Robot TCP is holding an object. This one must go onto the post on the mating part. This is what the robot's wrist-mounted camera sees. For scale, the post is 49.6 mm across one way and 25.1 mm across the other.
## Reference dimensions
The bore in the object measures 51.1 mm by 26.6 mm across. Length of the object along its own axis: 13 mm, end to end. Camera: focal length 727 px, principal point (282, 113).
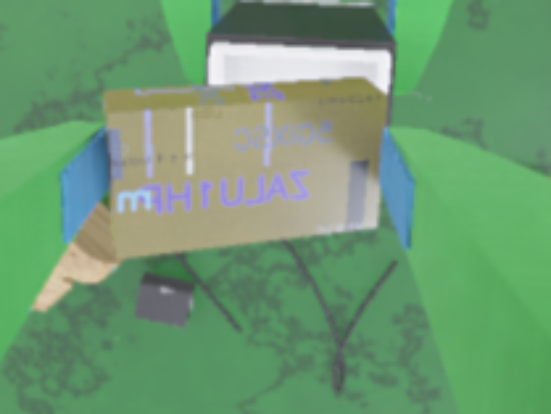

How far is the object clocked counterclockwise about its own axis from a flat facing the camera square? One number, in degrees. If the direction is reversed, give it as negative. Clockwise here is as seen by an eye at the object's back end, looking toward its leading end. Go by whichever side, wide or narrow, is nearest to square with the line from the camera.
-29
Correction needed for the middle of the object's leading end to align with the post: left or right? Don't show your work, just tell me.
right
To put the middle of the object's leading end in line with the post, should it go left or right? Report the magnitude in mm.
right, 11.1 mm
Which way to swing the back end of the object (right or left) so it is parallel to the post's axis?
left
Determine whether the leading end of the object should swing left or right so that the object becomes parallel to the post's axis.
right
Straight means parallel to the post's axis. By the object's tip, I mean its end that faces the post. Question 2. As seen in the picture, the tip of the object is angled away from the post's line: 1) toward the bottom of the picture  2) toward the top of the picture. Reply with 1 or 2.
2
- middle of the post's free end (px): (297, 97)
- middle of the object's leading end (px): (239, 150)
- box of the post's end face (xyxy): [208, 48, 390, 144]
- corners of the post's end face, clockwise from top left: (210, 48), (390, 57), (383, 144), (208, 135)
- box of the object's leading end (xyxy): [103, 75, 363, 227]
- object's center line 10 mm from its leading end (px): (250, 169)
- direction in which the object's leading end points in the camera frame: [-0.28, -0.34, 0.90]
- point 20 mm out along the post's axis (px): (295, 115)
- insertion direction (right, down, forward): [0.05, -0.25, 0.97]
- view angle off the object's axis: 27°
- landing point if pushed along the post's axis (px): (258, 94)
